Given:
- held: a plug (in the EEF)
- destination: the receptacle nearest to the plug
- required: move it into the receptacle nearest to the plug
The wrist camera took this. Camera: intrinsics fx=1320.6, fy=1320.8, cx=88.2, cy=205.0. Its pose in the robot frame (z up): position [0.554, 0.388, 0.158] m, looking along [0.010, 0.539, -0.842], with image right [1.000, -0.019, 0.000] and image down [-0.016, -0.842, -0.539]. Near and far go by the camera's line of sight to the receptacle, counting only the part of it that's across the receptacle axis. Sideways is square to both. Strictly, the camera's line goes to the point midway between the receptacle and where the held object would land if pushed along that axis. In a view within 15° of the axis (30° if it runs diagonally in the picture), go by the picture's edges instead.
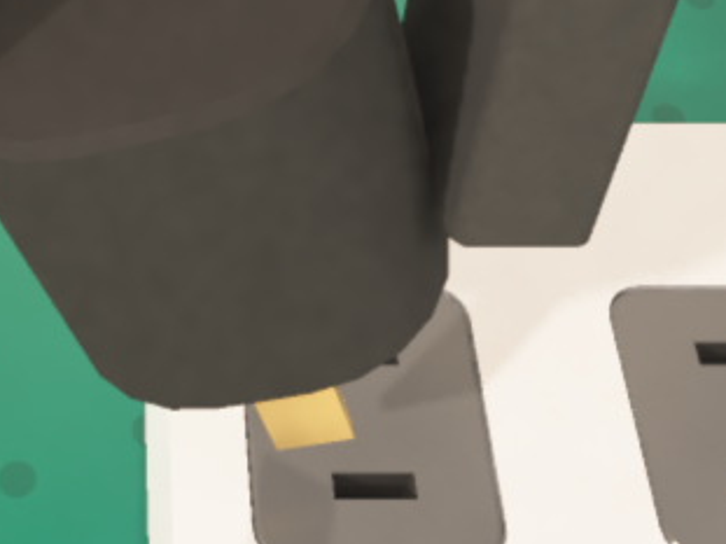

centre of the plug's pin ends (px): (309, 372)
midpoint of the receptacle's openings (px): (366, 417)
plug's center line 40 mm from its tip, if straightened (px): (404, 80)
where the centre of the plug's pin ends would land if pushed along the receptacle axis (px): (296, 410)
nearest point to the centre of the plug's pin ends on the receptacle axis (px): (382, 380)
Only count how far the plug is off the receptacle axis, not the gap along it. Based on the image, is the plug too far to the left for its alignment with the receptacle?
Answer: Yes
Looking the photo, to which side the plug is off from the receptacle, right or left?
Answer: Left
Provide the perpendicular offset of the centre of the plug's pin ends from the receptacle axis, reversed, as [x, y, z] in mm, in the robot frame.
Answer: [6.1, -0.8, 0.0]
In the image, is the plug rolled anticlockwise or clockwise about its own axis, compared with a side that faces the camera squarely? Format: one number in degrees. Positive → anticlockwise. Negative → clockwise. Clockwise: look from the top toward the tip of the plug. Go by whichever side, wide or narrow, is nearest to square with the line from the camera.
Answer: -15
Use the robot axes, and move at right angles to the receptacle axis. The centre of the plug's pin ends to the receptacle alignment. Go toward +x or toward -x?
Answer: +x
